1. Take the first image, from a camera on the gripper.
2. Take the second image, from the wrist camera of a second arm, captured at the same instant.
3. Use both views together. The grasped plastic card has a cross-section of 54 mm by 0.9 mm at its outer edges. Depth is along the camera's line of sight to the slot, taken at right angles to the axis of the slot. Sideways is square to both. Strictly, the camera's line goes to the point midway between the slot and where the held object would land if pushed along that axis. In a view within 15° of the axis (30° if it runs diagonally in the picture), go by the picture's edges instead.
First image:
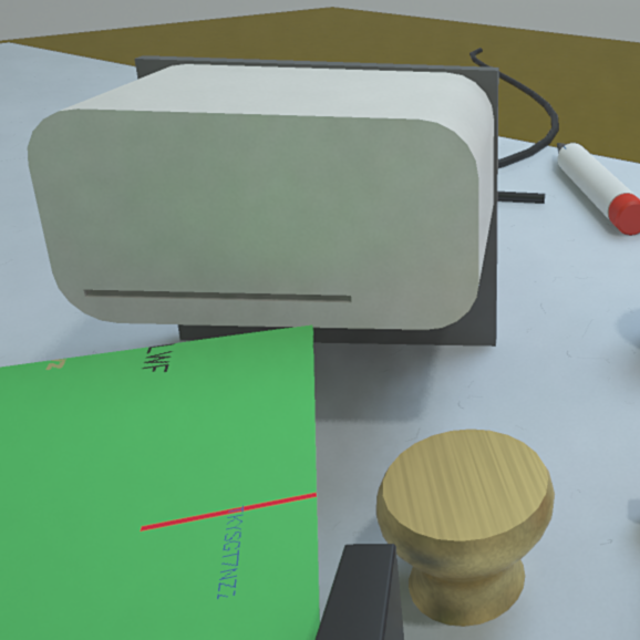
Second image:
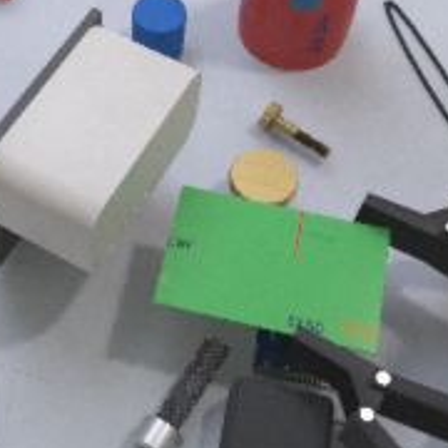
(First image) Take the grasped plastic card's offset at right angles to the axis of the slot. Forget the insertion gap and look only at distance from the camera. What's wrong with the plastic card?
Too far from the camera.

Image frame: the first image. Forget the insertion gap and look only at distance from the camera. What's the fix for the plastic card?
Move it toward the camera.

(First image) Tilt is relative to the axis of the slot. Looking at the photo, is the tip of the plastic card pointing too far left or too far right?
It's pointing too far left.

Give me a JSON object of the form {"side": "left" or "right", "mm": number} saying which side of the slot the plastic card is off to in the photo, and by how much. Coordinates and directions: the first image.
{"side": "left", "mm": 1.8}

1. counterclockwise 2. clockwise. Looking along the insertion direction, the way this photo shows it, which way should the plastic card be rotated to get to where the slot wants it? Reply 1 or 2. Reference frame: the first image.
2

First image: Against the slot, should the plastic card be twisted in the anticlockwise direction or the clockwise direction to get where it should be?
clockwise
